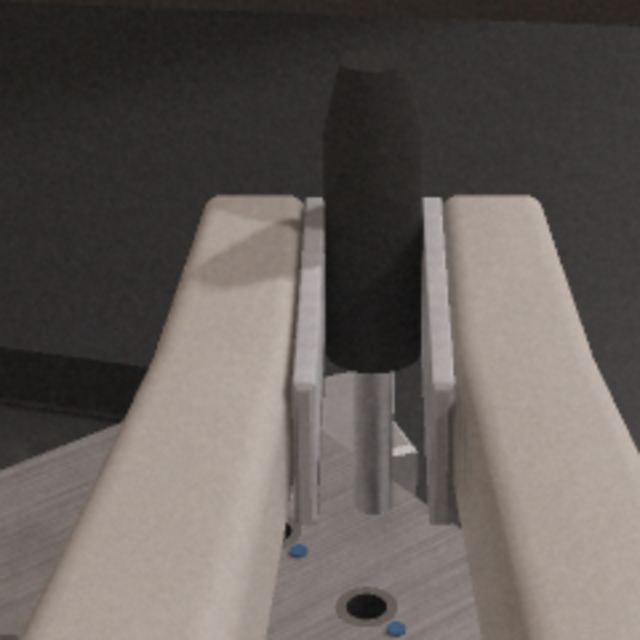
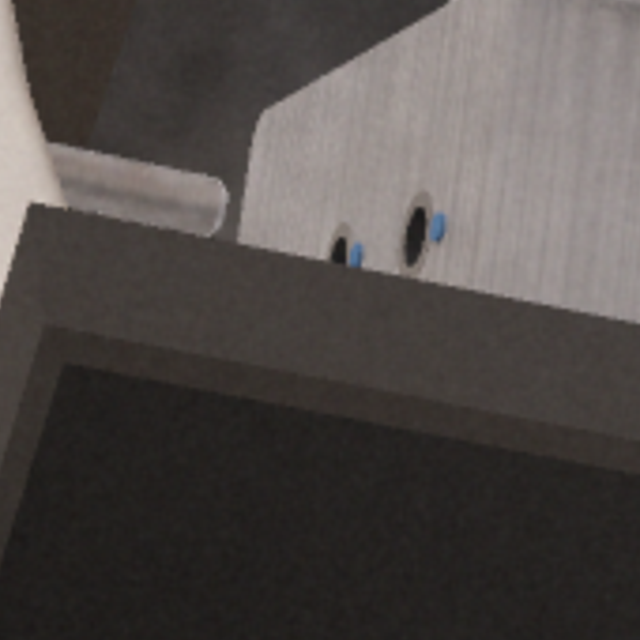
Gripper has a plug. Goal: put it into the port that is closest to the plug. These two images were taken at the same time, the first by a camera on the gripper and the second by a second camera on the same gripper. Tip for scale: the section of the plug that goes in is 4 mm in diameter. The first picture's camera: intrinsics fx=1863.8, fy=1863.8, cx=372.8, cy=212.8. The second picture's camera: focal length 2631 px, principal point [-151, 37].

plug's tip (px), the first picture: [373, 508]
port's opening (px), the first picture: [366, 606]
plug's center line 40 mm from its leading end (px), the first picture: [373, 137]
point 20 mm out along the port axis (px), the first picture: [366, 446]
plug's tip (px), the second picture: [221, 209]
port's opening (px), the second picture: [415, 237]
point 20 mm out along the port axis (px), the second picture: [136, 180]
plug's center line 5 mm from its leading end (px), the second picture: [149, 194]
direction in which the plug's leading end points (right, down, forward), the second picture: [0.97, 0.21, 0.07]
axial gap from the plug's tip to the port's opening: 0.0146 m
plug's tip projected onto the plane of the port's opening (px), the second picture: [427, 251]
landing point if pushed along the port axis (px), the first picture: [373, 625]
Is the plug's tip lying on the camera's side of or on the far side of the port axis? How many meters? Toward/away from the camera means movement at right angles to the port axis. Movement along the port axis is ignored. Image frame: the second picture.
camera's side, 0.0031 m
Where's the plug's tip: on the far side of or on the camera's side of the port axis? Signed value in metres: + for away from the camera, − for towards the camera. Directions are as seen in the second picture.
-0.0031
